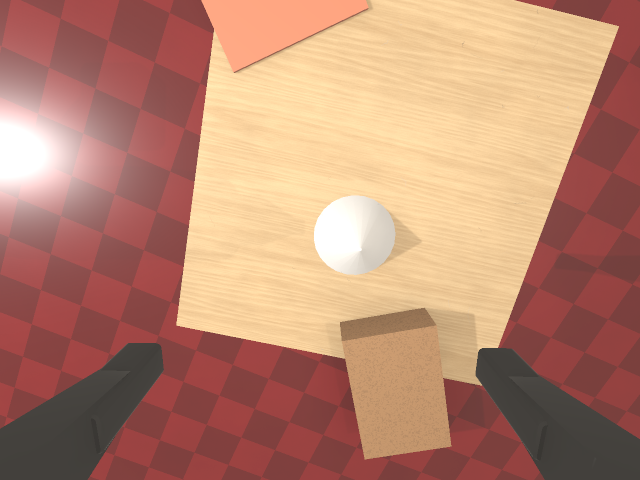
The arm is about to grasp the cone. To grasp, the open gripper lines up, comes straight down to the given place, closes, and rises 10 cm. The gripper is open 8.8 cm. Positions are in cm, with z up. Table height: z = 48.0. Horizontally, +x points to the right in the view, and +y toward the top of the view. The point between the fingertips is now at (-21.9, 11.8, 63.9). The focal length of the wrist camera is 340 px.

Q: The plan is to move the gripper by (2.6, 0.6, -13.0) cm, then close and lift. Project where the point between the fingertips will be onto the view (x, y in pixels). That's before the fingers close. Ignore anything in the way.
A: (361, 236)

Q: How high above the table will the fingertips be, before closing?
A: 2.9 cm

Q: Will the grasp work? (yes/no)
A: no

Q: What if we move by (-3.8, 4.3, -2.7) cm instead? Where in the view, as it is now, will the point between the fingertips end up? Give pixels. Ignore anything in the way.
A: (204, 195)

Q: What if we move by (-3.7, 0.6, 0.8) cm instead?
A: (173, 355)
